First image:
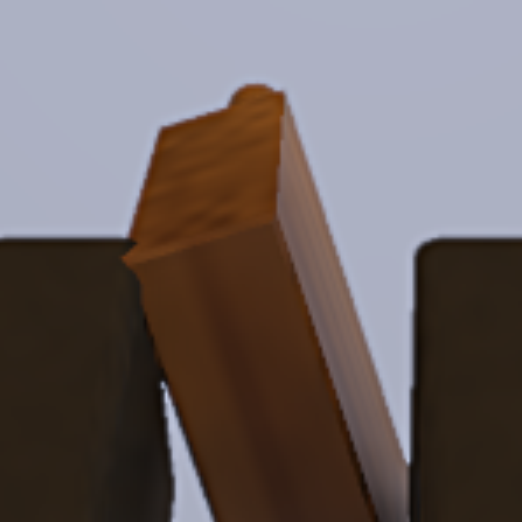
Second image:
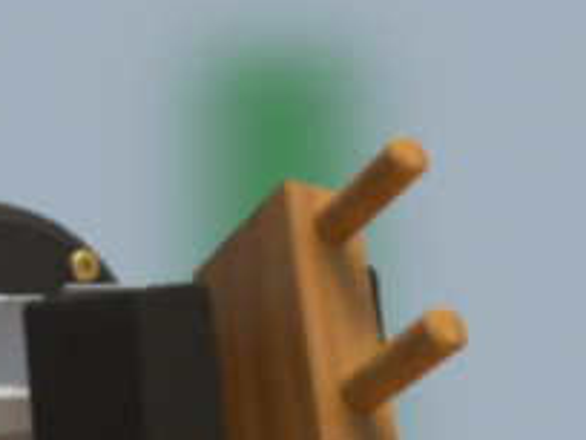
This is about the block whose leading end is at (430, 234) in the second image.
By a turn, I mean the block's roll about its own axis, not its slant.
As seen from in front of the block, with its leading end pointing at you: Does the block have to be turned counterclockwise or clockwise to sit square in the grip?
counterclockwise
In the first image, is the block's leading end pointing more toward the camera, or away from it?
away
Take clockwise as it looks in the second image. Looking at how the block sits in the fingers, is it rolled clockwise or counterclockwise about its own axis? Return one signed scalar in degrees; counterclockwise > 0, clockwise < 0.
-17
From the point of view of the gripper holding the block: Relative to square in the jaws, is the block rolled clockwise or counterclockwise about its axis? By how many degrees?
counterclockwise, 17 degrees
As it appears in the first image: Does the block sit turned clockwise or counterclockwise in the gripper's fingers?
counterclockwise
